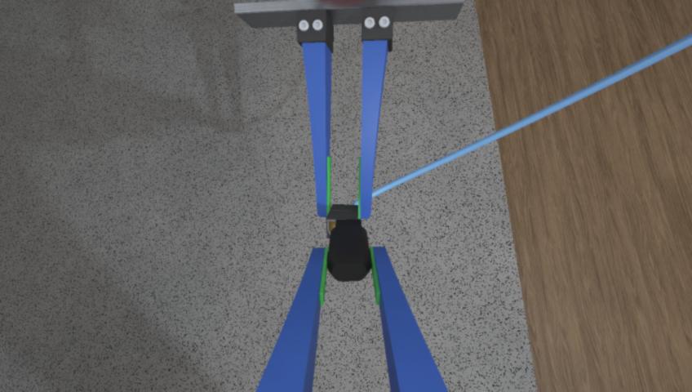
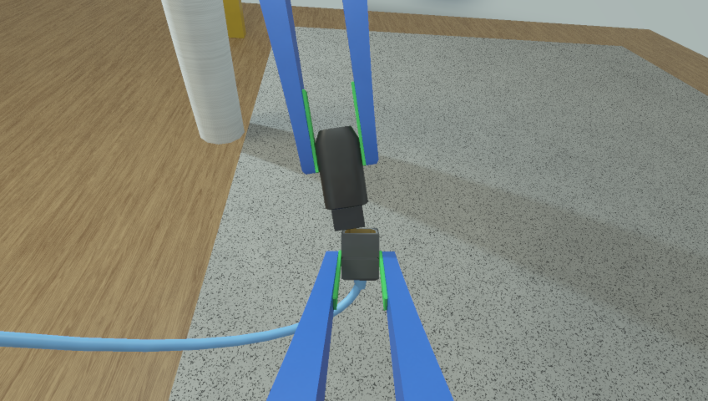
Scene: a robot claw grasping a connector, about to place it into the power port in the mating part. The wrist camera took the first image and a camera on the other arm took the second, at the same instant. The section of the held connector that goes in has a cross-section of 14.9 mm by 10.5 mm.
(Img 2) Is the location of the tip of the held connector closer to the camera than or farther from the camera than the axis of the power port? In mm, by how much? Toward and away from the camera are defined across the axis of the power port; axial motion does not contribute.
closer, 3.1 mm
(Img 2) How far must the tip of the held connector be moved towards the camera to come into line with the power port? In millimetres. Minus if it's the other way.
-3.1
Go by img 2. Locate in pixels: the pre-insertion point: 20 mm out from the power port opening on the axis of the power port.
(360, 191)
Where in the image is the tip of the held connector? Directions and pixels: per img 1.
(348, 227)
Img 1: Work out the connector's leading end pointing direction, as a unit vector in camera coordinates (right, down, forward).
[0.00, -0.34, 0.94]
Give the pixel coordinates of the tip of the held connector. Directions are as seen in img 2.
(350, 226)
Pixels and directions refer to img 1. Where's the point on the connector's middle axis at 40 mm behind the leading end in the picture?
(349, 262)
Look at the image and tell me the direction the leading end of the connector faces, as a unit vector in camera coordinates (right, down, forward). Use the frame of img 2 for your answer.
[0.15, 0.98, 0.14]
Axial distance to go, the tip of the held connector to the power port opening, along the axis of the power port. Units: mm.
2.6 mm
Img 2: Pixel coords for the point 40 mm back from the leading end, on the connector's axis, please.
(337, 146)
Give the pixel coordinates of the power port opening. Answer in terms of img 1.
(341, 229)
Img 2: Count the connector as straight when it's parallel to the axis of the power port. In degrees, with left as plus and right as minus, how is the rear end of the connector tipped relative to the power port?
+8°
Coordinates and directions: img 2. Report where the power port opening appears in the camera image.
(360, 230)
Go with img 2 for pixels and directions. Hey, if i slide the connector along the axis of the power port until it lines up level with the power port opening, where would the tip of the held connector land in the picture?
(350, 232)
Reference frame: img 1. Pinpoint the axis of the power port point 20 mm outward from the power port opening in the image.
(335, 246)
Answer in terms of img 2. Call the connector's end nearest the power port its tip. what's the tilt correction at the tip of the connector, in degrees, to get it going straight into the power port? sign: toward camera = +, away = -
+2°
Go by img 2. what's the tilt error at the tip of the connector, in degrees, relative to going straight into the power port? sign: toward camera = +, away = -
-2°
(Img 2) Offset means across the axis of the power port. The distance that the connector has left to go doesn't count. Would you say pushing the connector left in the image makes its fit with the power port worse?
Yes
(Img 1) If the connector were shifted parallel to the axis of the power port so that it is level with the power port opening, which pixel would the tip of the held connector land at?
(349, 225)
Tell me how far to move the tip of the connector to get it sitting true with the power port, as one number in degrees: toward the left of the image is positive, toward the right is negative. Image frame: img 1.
-7°
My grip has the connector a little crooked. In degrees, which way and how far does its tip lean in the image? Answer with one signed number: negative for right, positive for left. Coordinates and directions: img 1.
7°
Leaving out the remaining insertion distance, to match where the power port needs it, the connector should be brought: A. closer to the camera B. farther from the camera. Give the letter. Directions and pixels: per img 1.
B
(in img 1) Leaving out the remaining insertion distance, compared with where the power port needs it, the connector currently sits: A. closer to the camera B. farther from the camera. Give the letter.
A
